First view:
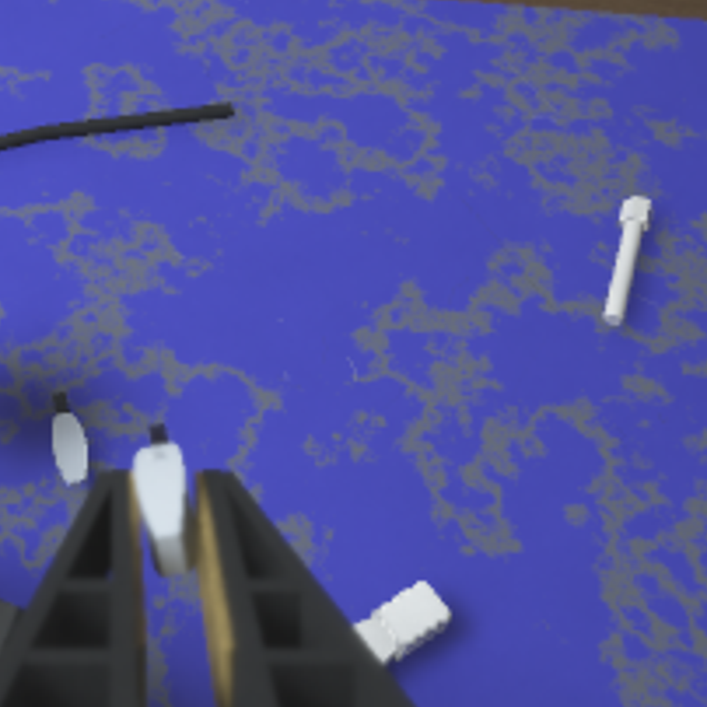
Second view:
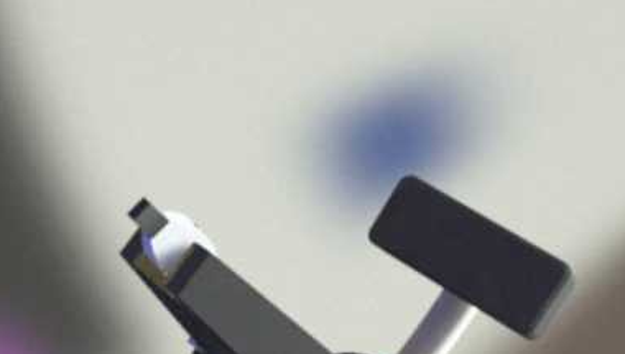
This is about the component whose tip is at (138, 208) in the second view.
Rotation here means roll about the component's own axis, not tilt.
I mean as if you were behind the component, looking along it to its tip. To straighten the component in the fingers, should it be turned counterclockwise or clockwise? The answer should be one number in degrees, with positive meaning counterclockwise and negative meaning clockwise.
-10

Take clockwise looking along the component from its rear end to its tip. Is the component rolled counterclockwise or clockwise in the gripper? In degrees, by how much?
counterclockwise, 10°

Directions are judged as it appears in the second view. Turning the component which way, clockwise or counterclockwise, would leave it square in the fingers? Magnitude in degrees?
counterclockwise, 10°
